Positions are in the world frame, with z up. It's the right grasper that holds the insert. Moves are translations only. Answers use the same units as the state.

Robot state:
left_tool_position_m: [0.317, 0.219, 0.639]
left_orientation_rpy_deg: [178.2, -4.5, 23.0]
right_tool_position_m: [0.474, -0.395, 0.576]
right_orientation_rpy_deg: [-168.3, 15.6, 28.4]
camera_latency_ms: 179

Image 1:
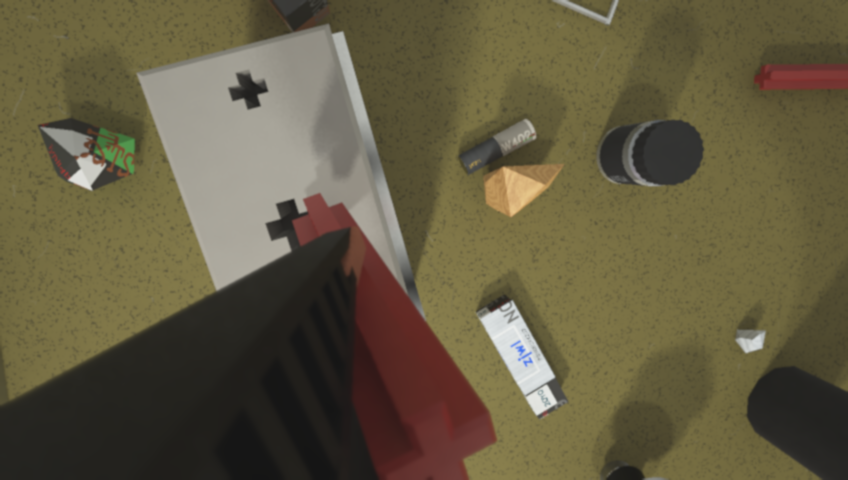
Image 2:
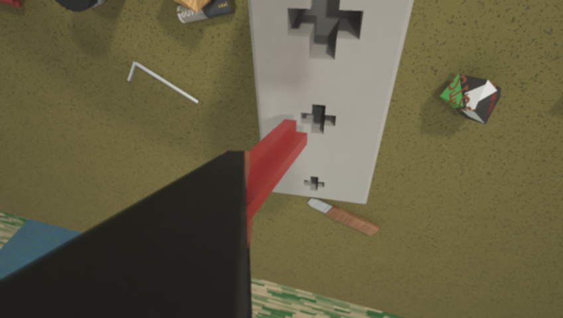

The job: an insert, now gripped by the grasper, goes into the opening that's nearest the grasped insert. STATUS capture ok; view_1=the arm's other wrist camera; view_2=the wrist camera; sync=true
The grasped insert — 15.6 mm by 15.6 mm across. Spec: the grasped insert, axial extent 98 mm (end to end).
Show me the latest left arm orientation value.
[178.2, -4.5, 23.0]
